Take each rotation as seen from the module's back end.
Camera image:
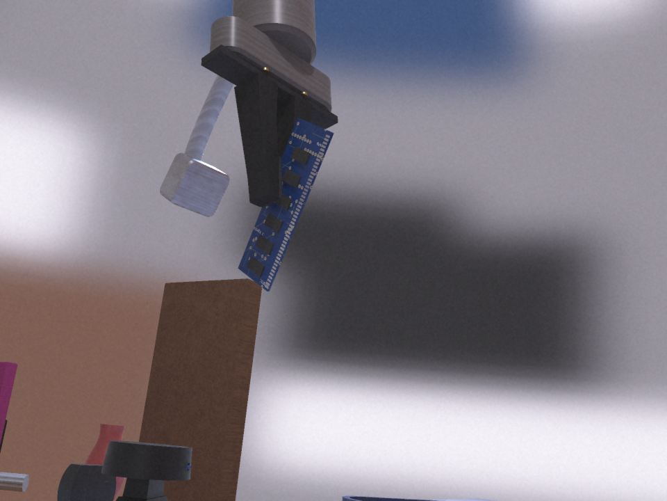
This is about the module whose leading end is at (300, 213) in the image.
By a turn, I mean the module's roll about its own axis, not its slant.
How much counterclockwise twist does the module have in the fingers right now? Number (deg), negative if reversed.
-6.0
